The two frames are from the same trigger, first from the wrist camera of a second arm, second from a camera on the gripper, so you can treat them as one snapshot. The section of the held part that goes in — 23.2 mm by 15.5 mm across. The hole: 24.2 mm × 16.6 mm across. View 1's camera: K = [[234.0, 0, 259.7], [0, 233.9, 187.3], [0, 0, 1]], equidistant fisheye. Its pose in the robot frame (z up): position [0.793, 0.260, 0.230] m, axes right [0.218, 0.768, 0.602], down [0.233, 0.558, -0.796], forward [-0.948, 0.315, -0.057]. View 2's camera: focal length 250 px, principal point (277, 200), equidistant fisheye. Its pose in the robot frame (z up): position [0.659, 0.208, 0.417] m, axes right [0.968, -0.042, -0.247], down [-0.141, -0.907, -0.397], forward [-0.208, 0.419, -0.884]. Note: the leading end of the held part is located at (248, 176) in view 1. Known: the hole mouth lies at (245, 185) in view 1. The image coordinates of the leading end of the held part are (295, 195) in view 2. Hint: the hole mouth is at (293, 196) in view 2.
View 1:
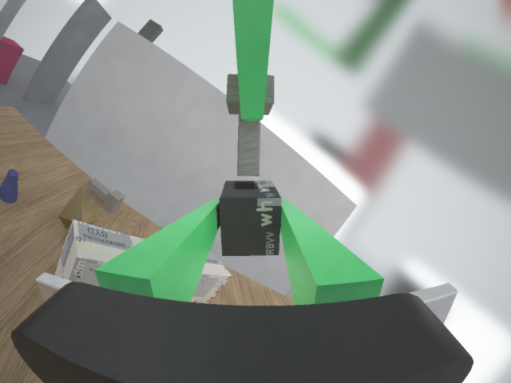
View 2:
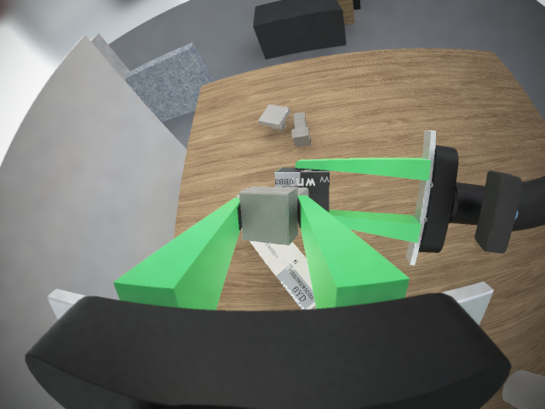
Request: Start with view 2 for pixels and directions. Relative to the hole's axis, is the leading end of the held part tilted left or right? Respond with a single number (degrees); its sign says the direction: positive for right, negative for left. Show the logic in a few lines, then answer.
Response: Leading end at (295, 195)
50 mm back along its center line: (275, 210)
If it were straight, that would be at (288, 212)
The difference has a component of 13.5 px left
At about 1.45 px/mm, that's 13.5 / 1.45 = 9.3 mm
Its tail end leans asin(9.3 / 50) = 11° that way, so its leading end points right
Answer: 11
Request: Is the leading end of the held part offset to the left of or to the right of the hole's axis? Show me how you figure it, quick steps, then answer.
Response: Leading end at (295, 195), hole at (293, 196)
Gap along the axis ≈ 7.4 mm
Pushed straight in, it lands at (296, 194)
Its miss has a component of 2.8 px right
Scale that way ≈ 1.1 px/mm
Offset = 2.8 / 1.1 = 2.5 mm
Answer: right
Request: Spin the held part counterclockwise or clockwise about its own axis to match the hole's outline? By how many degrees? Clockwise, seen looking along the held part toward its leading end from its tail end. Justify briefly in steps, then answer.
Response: Across its leading end, its midline runs from (295, 187) to (296, 203)
Matched to the hole, that would run from (295, 187) to (296, 203)
So it's rolled about 0°
Answer: 0°
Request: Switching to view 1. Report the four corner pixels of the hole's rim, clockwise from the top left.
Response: (235, 181), (256, 181), (257, 189), (233, 189)
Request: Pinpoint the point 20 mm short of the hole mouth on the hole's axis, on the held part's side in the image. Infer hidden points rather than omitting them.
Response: (245, 158)
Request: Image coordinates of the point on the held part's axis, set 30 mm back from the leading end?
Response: (248, 134)
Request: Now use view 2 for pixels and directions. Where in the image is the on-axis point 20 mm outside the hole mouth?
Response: (291, 201)
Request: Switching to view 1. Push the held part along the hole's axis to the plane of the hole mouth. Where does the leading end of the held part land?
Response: (248, 185)
